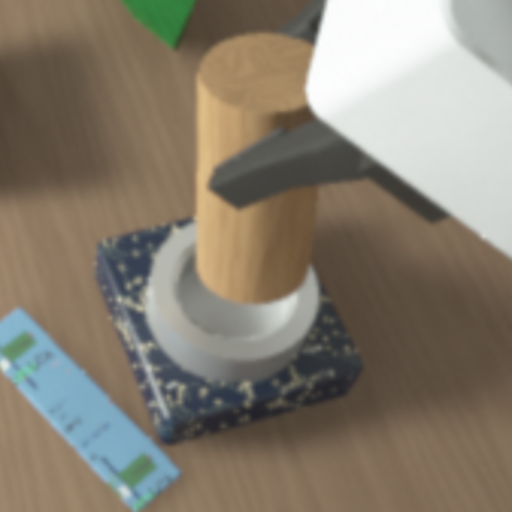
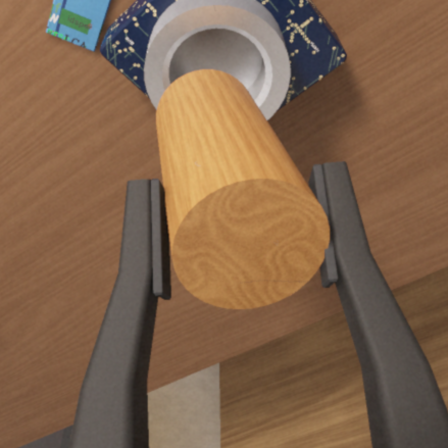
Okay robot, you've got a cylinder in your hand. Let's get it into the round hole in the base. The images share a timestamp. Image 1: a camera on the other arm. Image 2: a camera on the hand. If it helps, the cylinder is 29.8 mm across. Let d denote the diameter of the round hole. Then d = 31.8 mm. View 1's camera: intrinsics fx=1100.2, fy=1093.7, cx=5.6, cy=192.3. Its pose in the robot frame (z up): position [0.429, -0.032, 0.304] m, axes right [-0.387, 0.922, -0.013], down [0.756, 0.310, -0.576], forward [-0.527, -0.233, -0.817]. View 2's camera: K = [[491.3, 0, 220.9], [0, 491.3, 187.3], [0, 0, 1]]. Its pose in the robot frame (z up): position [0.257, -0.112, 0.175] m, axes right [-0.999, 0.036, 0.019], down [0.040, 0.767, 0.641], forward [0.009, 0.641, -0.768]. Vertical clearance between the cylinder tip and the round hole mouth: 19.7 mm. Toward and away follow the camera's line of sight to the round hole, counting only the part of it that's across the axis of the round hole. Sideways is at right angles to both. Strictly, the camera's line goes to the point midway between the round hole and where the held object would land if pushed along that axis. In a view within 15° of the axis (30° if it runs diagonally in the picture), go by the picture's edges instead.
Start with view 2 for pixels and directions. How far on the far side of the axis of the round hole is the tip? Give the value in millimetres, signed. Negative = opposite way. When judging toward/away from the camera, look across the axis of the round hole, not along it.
3.1
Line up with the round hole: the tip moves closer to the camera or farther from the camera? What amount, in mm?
closer, 3.1 mm
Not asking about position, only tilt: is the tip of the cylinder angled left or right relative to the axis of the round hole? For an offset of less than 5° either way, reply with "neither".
left
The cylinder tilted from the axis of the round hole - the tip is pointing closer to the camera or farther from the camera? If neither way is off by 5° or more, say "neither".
farther
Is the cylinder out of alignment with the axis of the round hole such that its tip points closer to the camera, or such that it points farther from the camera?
farther
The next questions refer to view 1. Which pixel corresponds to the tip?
(252, 263)
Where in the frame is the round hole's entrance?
(234, 285)
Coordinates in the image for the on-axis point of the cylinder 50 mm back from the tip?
(261, 121)
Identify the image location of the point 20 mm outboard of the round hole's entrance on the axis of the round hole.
(245, 248)
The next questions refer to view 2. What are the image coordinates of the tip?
(206, 118)
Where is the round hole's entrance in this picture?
(217, 78)
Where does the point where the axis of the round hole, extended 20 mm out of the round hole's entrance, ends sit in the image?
(218, 110)
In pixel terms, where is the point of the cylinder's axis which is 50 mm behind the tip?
(237, 206)
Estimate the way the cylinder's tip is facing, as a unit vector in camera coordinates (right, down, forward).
[-0.16, -0.49, 0.86]
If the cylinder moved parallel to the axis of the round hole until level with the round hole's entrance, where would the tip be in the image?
(206, 86)
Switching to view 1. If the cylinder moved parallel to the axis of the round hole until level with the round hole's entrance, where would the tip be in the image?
(240, 299)
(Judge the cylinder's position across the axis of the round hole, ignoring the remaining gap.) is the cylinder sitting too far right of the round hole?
yes
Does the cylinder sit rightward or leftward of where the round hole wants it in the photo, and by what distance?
Rightward, 2.8 mm
